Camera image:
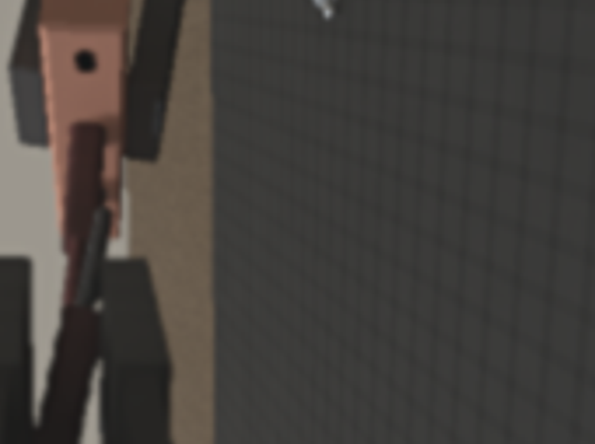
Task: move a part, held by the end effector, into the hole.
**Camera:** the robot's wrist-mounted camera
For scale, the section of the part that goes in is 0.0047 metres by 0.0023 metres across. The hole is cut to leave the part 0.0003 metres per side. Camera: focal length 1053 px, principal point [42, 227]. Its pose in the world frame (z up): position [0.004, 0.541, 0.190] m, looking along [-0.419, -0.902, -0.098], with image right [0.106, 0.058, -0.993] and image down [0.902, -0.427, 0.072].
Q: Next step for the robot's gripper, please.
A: Tilt the part's tail end 7° right and 3° away from the camera, pivoting on its tip. Move the part 3.9 mm left and 4.0 mm toward the camera. Then slide it straight in.

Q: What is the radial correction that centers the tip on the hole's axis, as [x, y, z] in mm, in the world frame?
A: [-0.8, 3.7, 4.0]

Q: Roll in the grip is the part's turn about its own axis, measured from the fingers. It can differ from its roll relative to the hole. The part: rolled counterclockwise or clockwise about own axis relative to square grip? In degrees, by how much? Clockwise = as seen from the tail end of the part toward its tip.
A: Can't tell exactly from this view: somewhere between 9° clockwise and 30° counterclockwise. I'd look again from closer, or from another side.

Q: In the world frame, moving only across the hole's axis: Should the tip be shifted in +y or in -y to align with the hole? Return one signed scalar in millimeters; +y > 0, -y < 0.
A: 3.7

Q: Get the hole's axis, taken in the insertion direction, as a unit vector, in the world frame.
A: [-0.98, 0.00, -0.19]
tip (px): [105, 215]
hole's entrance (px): [85, 61]
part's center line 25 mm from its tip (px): [64, 404]
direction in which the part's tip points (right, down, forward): [0.21, -0.86, 0.47]
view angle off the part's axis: 60°
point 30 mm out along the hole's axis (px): [68, 276]
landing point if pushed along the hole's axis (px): [114, 80]
